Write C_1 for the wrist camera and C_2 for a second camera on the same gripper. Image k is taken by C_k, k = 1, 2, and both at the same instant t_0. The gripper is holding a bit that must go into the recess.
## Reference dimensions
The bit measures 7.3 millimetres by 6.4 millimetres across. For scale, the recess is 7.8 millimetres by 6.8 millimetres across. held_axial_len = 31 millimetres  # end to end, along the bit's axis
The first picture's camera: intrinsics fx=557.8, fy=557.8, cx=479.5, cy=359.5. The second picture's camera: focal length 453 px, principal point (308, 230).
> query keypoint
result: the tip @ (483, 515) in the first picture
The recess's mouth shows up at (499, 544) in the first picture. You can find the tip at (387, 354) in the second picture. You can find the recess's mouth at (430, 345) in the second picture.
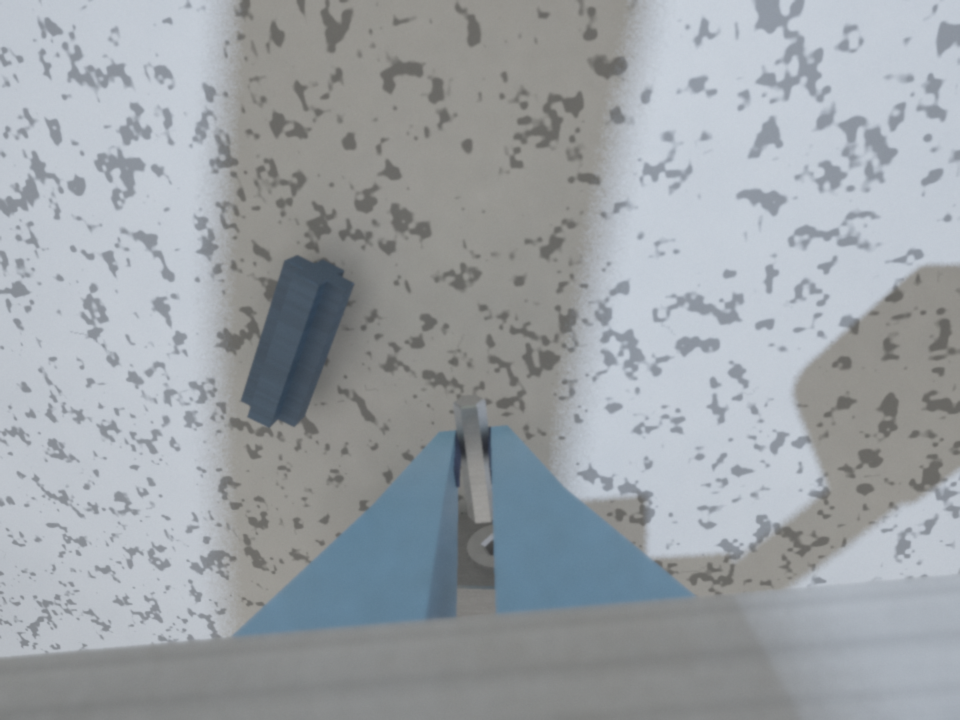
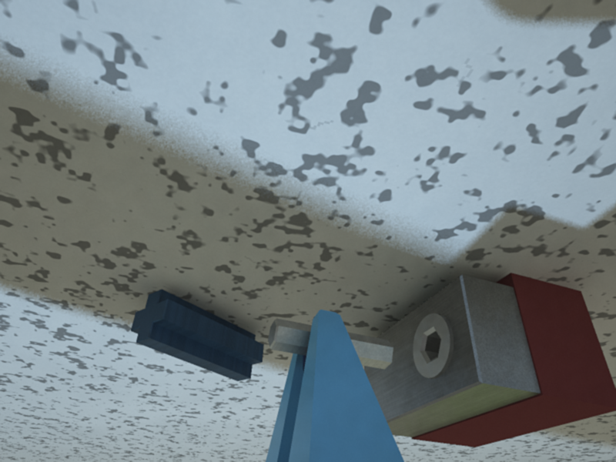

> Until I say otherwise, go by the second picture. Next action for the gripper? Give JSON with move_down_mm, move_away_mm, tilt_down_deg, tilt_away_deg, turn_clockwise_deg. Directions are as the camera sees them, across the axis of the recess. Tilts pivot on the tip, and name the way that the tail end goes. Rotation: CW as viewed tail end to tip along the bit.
{"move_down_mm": -4.5, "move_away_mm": -0.7, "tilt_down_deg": 0, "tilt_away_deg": 0, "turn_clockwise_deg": 9}
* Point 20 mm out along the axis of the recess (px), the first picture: (491, 477)
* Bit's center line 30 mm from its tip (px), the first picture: (469, 404)
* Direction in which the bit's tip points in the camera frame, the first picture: [0.10, 0.93, 0.36]
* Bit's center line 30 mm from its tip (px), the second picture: (276, 334)
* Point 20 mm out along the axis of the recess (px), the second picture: (362, 331)
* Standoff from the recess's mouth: 11.6 mm
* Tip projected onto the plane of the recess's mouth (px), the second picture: (426, 361)
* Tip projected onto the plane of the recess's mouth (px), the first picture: (487, 554)
